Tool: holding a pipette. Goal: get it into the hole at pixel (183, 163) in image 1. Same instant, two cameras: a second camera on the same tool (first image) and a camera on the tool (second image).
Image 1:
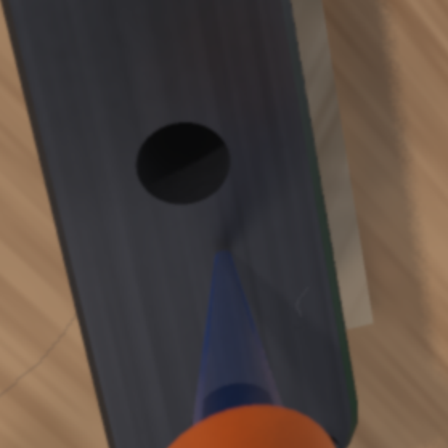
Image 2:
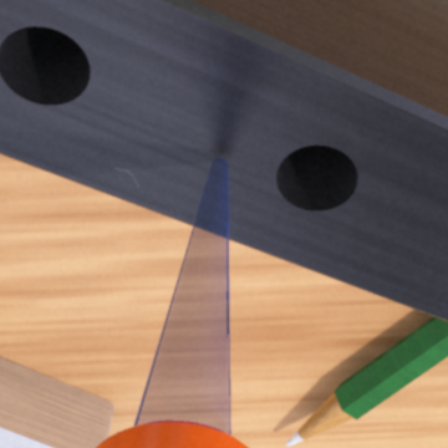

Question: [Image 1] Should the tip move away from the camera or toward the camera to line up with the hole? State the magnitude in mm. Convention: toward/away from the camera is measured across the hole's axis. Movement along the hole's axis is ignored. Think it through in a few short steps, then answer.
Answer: Image 1: tip at [223, 257], hole at [183, 163]
Image 2: tip at [220, 164], hole at [317, 179]
Let g be the gap along the axis, d the offset away from image 1's camera, and s the offset to the right in image 1
s ≈ 5.5 mm
In image 1 it looks 11.3 mm out along the axis: 0.37 g + 0.93 d - 0.05 s = 11.3
In image 2 it looks -2.1 mm out along the axis: 0.59 g - 0.54 d + 0.6 s = -2.1
Solving: g = 1.6 mm, d = 11.8 mm
Answer: Toward, 11.8 mm

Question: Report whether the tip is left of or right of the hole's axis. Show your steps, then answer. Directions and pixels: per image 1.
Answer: Tip at [223, 257], hole at [183, 163]
Gap along the axis ≈ 1.6 mm
Pushed straight in, it lands at [223, 251]
Its miss has a component of 46.9 px right
Scale that way ≈ 8.53 px/mm
Offset = 46.9 / 8.53 = 5.5 mm
Answer: Right

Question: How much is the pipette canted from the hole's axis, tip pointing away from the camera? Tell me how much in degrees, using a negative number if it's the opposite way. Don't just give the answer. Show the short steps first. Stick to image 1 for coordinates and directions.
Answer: If it were straight, the pipette would be seen about 26° from end-on
It's seen about 25° from end-on
Its rear end leans 26 - 25 = 1° toward the camera, so its tip points away from the camera
Answer: +1

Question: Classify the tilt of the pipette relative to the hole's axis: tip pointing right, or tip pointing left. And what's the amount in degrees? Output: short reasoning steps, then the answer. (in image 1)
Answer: Tip at [223, 257]
30 mm back along its center line: [235, 387]
If it were straight, that would be at [217, 393]
The difference has a component of 17.3 px right
At about 10.52 px/mm, that's 17.3 / 10.52 = 1.6 mm
Its rear end leans asin(1.6 / 30) = 3° that way, so its tip points left
Answer: Left, 3 degrees

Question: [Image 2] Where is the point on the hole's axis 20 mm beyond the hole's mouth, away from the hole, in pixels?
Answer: [318, 280]

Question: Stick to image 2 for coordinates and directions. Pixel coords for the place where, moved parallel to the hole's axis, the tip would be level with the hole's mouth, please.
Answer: [220, 157]

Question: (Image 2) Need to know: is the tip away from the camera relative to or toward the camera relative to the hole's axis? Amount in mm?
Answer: Toward, 2.7 mm
